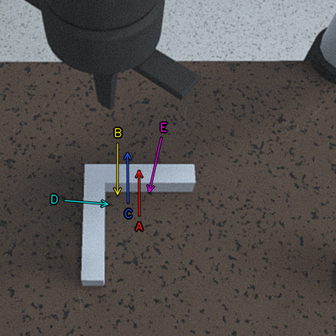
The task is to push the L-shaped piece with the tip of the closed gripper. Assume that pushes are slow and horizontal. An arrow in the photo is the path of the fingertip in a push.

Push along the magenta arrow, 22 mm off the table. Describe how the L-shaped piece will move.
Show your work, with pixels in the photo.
The push goes from [161, 137] to [149, 191].
In the photo, it goes mostly down.
The center of mass is at [118, 203].
The push's line passes right of the center of mass.
Pushing down, right of the center of mass, turns it clockwise.
Answer: It slides, and turns clockwise by about 15° (seen from above).
